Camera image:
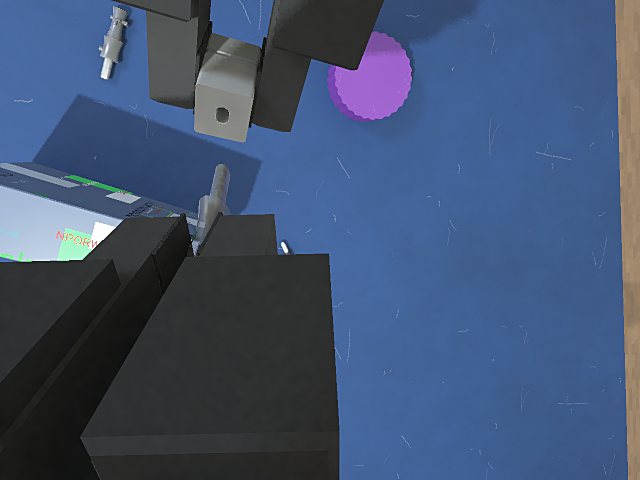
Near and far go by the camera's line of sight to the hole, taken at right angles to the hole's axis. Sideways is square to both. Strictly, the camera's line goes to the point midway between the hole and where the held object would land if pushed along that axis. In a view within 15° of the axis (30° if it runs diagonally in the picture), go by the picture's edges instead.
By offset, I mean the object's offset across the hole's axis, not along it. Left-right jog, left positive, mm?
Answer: 3 mm

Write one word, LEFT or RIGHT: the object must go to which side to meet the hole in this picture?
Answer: LEFT

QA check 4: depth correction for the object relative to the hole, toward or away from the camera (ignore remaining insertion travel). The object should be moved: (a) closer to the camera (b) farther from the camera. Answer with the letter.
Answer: a

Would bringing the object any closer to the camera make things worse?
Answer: No

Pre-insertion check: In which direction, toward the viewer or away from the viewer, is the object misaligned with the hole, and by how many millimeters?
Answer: Away from the viewer, 2 mm

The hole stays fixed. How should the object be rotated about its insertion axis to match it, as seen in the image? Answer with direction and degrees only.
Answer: clockwise 18 degrees

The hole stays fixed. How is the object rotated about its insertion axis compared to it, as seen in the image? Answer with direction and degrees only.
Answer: counterclockwise 18 degrees
